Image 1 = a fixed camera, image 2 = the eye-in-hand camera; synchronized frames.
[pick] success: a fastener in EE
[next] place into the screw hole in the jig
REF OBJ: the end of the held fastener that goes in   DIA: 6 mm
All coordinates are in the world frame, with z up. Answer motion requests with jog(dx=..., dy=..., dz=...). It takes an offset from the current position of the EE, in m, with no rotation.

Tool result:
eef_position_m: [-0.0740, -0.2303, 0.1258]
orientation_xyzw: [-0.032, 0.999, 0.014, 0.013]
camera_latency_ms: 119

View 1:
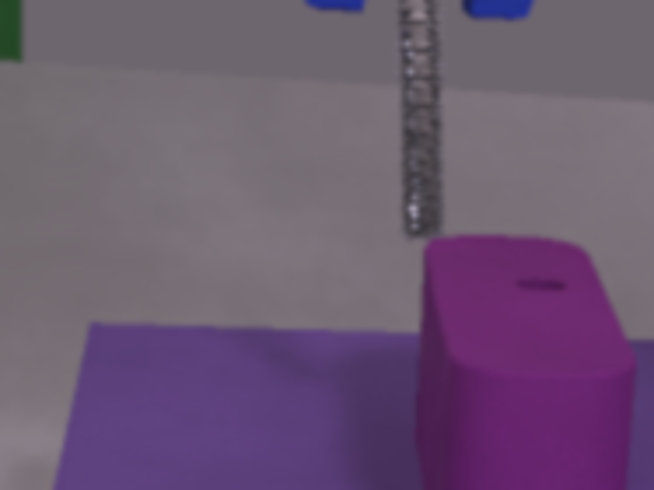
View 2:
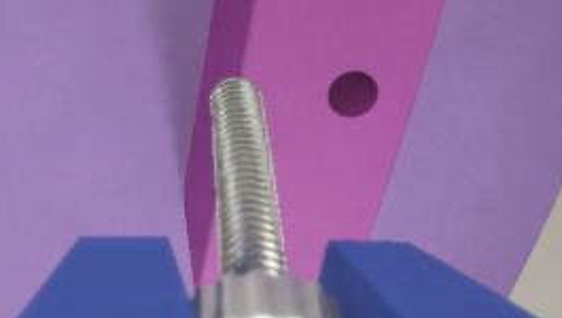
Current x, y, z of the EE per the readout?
[-0.0740, -0.2303, 0.1258]

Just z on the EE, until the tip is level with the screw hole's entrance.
jog(dx=0.0000, dy=0.0000, dz=-0.0062)
